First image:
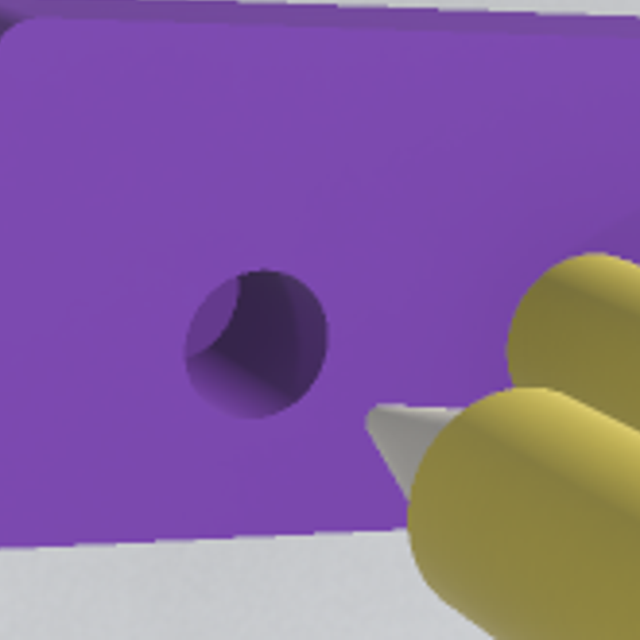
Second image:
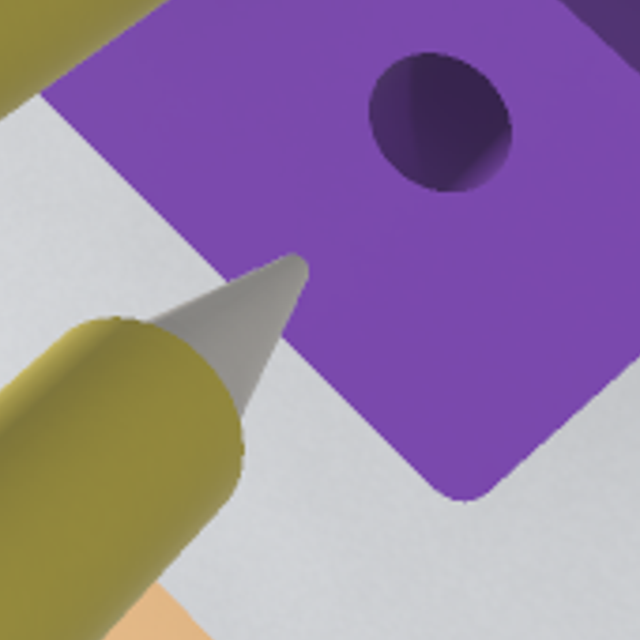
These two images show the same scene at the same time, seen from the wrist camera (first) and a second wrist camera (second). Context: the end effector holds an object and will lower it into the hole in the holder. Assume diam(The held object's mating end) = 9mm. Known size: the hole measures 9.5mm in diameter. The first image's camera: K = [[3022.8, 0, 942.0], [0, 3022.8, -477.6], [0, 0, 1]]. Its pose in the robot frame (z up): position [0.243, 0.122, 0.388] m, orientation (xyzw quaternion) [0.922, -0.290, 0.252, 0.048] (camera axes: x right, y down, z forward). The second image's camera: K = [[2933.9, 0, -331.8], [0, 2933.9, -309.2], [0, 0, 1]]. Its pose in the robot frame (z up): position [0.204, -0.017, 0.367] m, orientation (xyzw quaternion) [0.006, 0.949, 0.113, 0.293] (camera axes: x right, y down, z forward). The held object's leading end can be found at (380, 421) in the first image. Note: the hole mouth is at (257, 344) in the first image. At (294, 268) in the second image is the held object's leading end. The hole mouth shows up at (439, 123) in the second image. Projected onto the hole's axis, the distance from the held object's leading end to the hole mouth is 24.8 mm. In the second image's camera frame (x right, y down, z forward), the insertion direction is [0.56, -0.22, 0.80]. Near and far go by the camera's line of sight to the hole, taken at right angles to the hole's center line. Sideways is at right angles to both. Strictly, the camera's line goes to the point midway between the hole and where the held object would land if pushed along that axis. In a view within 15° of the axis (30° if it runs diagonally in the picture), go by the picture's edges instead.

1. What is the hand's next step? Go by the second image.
It's lined up and straight, so guide it straight in.
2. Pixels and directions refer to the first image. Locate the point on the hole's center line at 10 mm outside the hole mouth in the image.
(304, 373)
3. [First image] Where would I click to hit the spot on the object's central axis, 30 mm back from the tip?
(580, 542)
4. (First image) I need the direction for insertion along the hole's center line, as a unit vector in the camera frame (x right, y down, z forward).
[-0.49, 0.06, 0.87]
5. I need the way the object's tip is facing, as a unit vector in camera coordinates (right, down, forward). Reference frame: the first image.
[-0.49, 0.06, 0.87]
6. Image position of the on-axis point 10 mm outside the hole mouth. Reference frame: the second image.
(384, 177)
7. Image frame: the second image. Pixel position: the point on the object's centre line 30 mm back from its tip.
(65, 495)
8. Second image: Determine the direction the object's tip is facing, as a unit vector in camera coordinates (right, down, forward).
[0.55, -0.22, 0.80]
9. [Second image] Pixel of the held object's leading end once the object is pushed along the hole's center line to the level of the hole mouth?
(441, 125)
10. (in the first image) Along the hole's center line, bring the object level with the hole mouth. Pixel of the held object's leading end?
(254, 344)
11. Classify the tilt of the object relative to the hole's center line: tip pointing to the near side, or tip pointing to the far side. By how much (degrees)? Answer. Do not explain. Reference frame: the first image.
0 degrees
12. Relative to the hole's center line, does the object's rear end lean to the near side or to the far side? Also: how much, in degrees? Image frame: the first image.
0 degrees
